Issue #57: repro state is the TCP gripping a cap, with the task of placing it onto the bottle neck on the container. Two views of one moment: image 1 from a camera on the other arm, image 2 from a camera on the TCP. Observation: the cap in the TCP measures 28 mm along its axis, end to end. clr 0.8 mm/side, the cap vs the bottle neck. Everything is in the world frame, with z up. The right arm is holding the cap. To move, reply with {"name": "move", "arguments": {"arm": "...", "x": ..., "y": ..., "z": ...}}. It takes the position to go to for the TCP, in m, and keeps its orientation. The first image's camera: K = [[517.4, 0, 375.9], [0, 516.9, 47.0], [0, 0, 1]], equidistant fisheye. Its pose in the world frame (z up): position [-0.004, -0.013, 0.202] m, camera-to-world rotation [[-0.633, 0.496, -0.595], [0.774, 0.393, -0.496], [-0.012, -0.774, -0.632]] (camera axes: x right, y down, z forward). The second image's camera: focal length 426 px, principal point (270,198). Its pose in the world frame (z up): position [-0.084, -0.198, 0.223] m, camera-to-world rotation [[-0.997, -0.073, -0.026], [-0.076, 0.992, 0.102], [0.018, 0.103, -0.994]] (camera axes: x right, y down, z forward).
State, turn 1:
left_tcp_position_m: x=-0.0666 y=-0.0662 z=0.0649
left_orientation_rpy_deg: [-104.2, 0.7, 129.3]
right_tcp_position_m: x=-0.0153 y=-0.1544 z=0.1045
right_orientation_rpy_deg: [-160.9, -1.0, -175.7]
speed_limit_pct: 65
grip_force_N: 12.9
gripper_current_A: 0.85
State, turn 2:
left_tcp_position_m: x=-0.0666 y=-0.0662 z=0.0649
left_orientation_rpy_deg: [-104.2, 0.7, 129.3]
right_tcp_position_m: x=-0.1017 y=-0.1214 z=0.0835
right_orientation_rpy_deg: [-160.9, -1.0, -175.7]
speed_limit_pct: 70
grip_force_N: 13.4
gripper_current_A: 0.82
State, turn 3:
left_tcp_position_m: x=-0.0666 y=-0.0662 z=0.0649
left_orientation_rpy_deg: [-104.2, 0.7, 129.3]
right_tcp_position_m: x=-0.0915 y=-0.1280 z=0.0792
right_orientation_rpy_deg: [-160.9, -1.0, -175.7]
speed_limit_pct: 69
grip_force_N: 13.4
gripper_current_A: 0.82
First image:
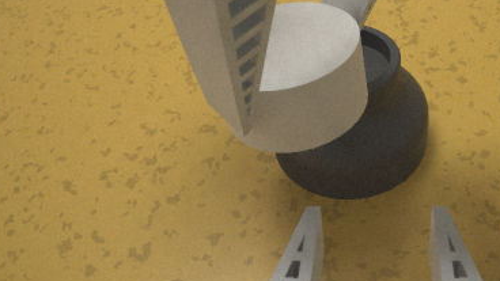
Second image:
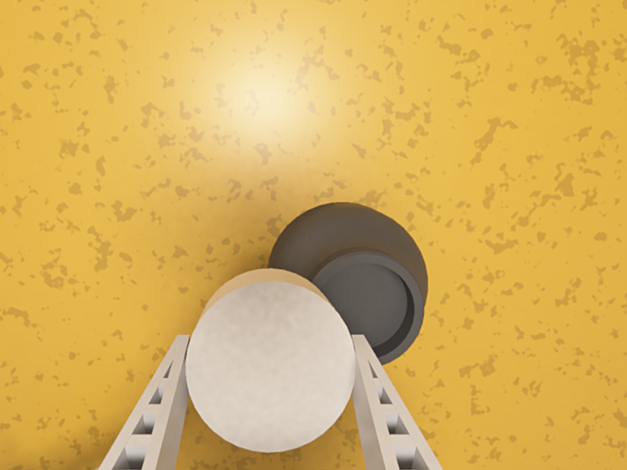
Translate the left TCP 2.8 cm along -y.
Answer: {"name": "move", "arguments": {"arm": "left", "x": -0.0666, "y": -0.0942, "z": 0.0649}}

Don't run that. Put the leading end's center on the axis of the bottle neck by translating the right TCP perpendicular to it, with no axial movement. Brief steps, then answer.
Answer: Now at x=-0.0915 y=-0.1280 z=0.0792
Move by x=-0.0390 y=-0.0106 z=0.0000
x: -0.0915 - 0.0390 = -0.1305
y: -0.1280 - 0.0106 = -0.1386
z: 0.0792 + 0.0000 = 0.0792
=> {"name": "move", "arguments": {"arm": "right", "x": -0.1305, "y": -0.1386, "z": 0.0792}}
